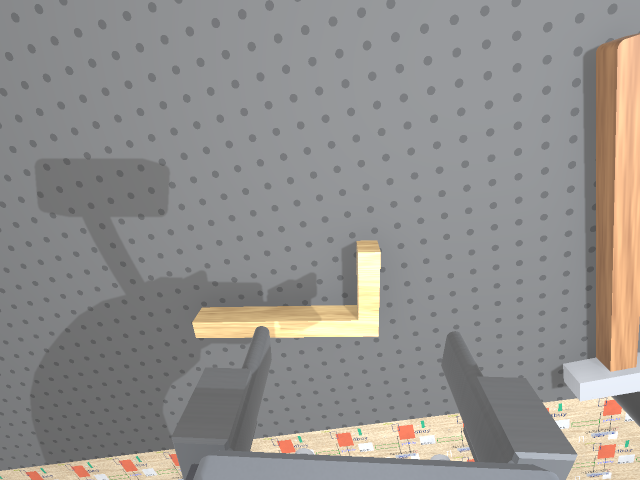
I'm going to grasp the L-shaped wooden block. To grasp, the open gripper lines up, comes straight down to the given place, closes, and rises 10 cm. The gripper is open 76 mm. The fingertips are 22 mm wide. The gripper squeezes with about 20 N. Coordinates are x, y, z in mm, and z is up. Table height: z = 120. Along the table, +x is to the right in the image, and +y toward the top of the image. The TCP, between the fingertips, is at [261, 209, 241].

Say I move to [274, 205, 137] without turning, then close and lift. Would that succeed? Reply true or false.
true
